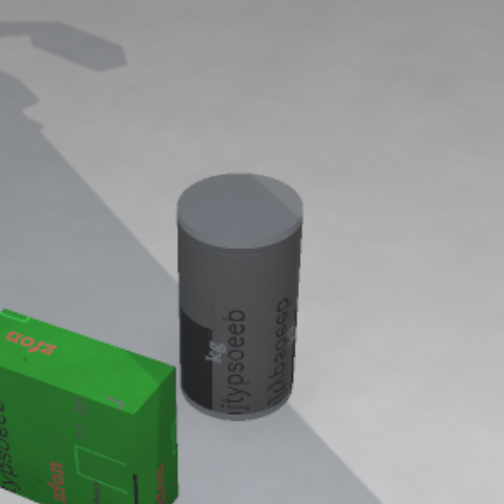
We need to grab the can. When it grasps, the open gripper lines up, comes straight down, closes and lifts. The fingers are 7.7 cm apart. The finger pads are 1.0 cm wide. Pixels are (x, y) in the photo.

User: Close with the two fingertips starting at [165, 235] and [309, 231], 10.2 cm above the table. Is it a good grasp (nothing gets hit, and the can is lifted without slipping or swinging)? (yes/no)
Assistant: yes
